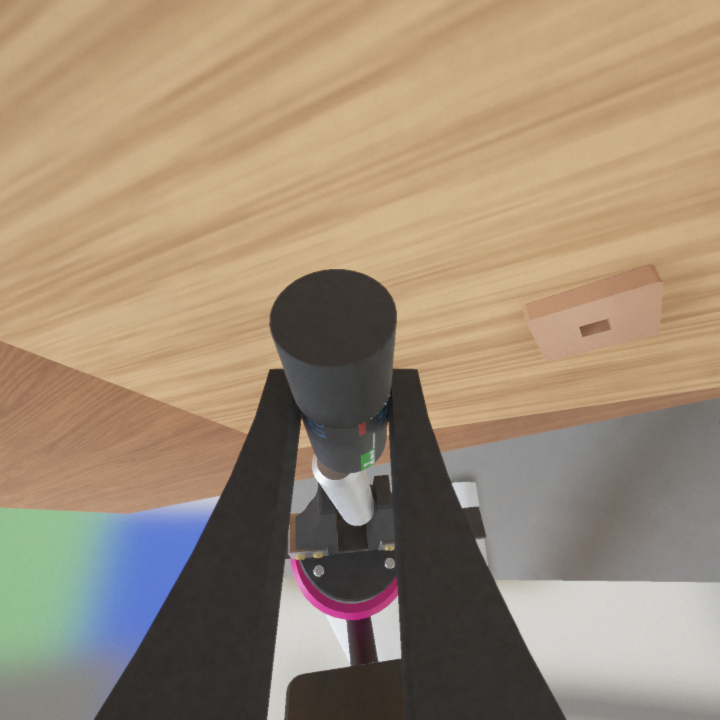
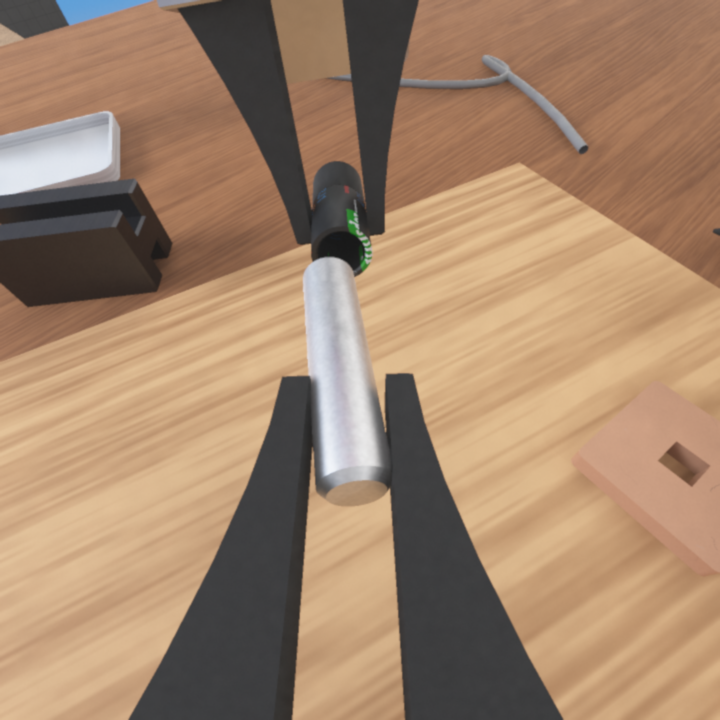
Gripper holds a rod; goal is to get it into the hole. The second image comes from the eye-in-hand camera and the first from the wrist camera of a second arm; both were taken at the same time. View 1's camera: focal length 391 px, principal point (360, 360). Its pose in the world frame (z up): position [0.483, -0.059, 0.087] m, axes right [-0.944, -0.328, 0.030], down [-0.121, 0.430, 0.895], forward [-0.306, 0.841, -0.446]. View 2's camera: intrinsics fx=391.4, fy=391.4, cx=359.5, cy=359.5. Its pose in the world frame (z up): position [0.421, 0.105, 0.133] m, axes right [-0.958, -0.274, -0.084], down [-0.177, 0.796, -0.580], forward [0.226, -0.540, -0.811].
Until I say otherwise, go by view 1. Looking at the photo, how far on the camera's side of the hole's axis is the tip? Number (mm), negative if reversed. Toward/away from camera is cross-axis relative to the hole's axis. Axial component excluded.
1.1

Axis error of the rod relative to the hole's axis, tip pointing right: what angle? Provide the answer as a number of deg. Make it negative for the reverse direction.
-3.8
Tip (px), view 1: (336, 460)
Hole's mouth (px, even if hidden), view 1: (348, 435)
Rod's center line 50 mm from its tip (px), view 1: (355, 503)
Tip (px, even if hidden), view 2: (328, 275)
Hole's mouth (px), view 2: (341, 254)
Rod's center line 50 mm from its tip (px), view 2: (351, 449)
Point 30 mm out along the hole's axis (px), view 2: (346, 328)
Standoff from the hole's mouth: 11.5 mm
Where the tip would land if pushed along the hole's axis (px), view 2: (327, 250)
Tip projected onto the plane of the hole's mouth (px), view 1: (332, 443)

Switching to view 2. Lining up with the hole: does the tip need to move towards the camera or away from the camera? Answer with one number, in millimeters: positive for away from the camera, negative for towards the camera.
1.4
